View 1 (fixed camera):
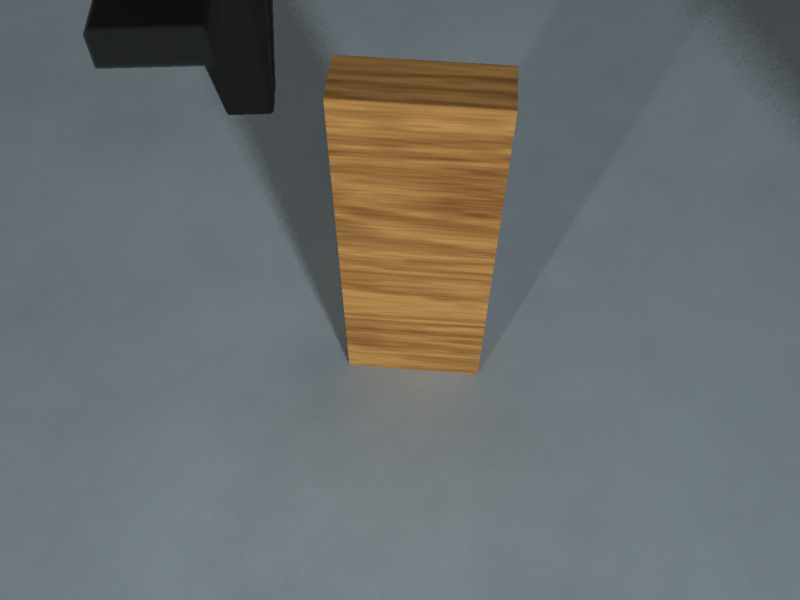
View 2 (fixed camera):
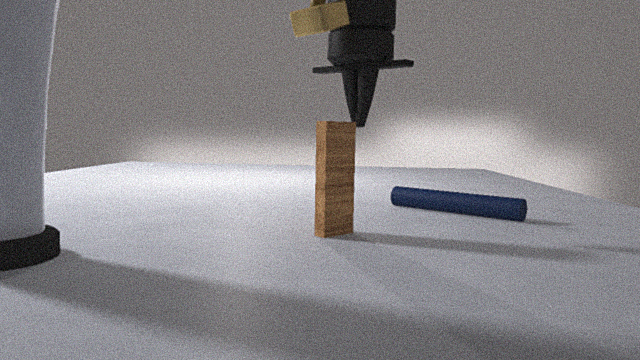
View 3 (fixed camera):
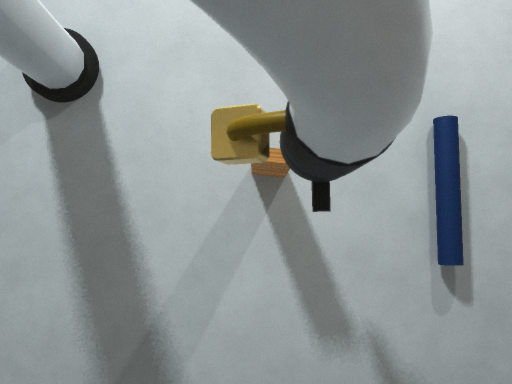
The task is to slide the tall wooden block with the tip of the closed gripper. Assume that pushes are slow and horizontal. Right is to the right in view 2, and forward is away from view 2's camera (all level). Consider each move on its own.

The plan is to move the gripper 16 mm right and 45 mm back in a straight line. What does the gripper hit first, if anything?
Nothing

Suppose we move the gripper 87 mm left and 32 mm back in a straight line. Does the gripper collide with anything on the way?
Yes

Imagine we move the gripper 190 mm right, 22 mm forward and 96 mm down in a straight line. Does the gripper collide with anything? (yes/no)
no
